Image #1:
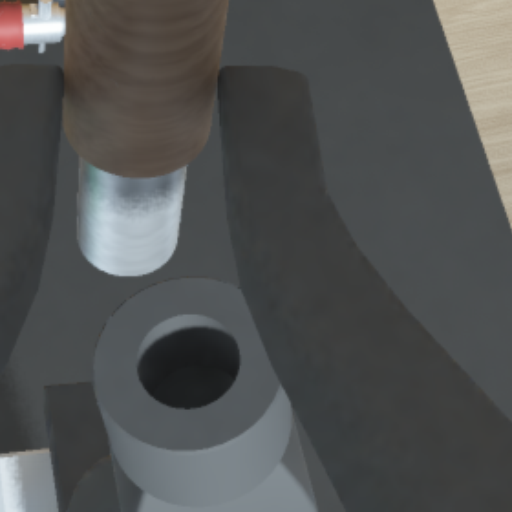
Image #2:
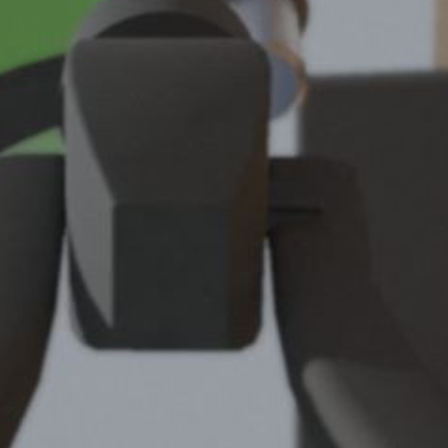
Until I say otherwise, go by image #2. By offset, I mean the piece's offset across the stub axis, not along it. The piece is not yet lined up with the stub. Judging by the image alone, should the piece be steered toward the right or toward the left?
Toward the right

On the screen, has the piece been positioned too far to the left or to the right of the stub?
It has been positioned too far to the left.

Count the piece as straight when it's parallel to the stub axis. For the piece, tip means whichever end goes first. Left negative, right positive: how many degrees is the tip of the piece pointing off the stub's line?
-2°

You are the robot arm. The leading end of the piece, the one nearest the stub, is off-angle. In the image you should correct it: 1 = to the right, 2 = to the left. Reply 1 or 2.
1

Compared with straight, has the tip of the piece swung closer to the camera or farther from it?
farther

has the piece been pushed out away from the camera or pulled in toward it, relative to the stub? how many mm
pulled in toward the camera, 6 mm
